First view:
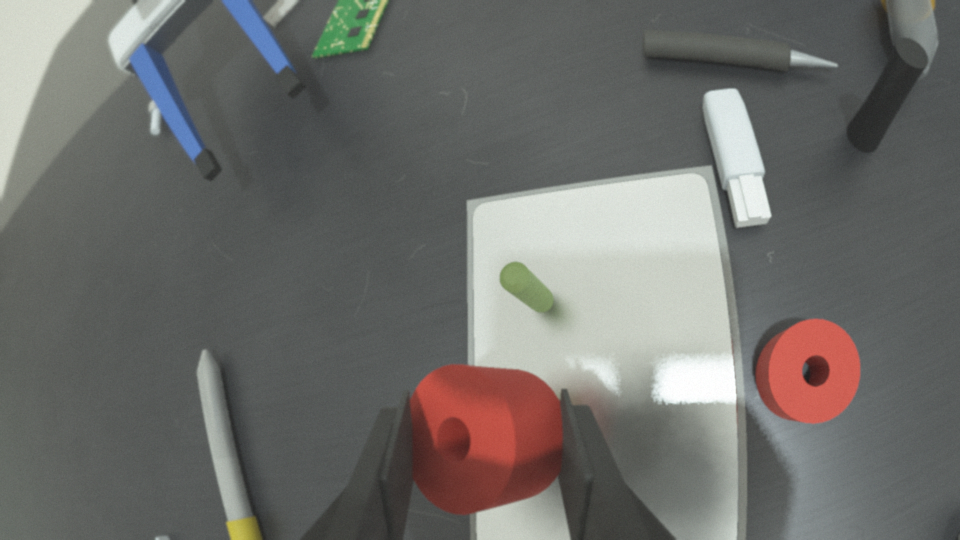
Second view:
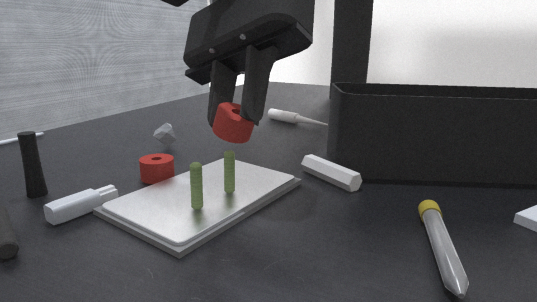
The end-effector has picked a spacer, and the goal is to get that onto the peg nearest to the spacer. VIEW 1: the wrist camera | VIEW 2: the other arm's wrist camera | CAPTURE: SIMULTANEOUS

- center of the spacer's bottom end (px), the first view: (511, 434)
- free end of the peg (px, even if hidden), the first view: (515, 410)
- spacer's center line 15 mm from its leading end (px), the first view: (466, 438)
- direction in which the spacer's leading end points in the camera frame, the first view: [0.65, 0.21, 0.73]
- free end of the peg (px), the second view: (229, 150)
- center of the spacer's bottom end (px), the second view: (231, 133)
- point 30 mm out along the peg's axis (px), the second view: (228, 112)
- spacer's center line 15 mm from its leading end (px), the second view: (236, 116)
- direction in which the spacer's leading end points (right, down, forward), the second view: [-0.31, 0.83, 0.47]
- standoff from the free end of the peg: 12.7 mm
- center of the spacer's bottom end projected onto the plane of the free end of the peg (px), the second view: (231, 148)
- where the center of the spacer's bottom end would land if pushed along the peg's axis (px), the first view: (525, 431)
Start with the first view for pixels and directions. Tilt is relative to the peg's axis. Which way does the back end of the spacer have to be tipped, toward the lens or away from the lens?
Toward the lens
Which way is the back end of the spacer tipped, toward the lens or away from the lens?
Away from the lens
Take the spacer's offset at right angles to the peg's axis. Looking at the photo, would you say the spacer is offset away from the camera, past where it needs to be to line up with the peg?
No
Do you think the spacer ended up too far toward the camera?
Yes
